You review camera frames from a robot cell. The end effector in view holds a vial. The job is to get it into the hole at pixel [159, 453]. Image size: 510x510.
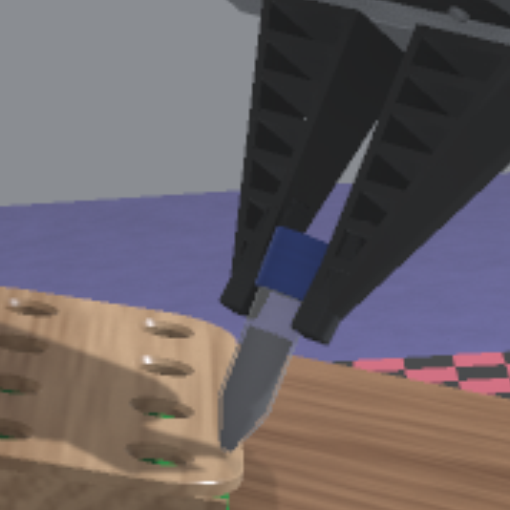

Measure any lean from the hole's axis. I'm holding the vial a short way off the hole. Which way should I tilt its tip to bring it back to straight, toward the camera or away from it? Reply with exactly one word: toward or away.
away

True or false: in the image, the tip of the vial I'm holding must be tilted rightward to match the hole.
True

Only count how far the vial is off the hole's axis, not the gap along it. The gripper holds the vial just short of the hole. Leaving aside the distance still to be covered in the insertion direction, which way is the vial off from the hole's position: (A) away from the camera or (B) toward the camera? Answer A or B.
A

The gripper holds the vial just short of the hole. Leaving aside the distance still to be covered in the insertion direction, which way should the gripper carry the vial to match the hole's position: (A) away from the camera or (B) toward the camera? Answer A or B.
B

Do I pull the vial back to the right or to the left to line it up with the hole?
left

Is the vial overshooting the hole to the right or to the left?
right

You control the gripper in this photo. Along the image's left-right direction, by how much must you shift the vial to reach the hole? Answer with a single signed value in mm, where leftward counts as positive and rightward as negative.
+15.3 mm
